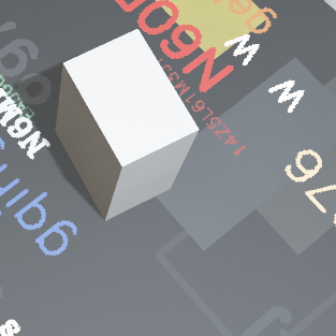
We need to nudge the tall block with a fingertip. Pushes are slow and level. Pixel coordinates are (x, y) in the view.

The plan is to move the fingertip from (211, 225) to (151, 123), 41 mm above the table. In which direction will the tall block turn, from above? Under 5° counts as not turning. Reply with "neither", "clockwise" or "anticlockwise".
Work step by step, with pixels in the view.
In the view, it goes mostly up.
The center of mass is at (120, 130).
The push's line passes right of the center of mass.
Pushing up, right of the center of mass, turns it counterclockwise.
Answer: anticlockwise
